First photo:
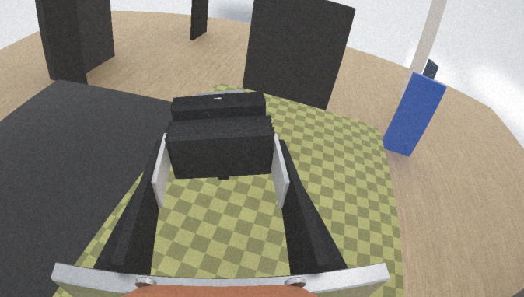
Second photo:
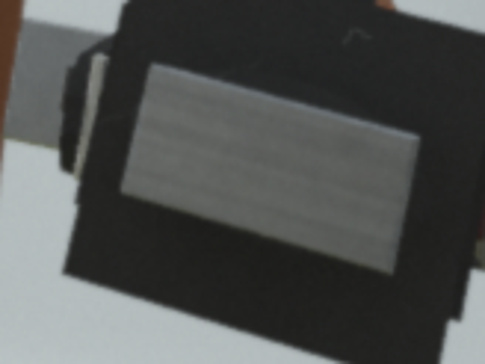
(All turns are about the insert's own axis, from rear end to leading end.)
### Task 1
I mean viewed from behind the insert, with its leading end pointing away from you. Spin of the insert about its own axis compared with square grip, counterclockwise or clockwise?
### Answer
Counterclockwise

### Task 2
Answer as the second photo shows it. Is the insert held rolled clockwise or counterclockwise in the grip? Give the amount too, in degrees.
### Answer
Clockwise, 4.4 degrees

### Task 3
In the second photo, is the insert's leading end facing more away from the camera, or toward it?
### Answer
Toward
